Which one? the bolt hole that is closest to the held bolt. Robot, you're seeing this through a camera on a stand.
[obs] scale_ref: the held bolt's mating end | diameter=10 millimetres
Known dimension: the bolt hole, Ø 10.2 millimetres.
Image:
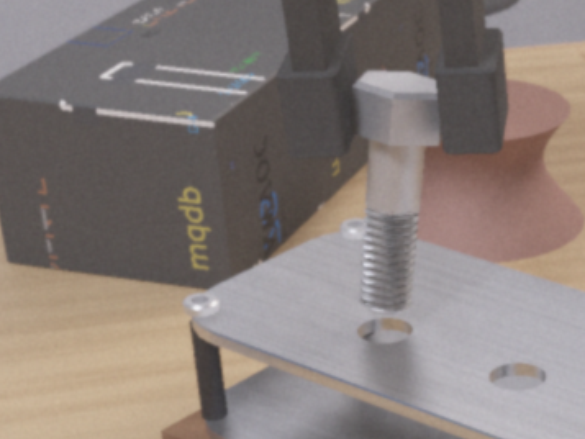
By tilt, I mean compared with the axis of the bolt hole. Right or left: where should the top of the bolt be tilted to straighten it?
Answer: left
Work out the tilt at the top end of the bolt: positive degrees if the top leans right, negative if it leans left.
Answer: +8°
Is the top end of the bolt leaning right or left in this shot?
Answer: Right.
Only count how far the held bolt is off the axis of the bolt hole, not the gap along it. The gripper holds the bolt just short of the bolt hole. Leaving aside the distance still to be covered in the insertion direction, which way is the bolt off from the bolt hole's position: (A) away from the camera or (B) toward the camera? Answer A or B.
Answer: A
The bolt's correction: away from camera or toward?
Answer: Toward the camera.
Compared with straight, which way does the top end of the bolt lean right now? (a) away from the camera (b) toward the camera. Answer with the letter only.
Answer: a
